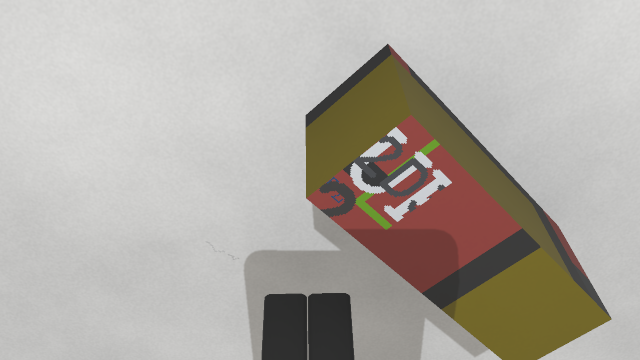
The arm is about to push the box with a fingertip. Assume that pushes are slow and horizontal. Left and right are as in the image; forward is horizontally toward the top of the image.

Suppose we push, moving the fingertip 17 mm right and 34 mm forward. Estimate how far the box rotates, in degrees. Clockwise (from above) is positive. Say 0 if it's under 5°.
30

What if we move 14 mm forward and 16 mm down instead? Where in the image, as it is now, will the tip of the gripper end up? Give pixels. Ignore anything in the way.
[306, 215]

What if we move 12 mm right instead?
[360, 309]

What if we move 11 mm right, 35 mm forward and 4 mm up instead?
[362, 192]

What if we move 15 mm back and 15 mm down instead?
[307, 307]

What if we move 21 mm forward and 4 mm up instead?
[306, 252]
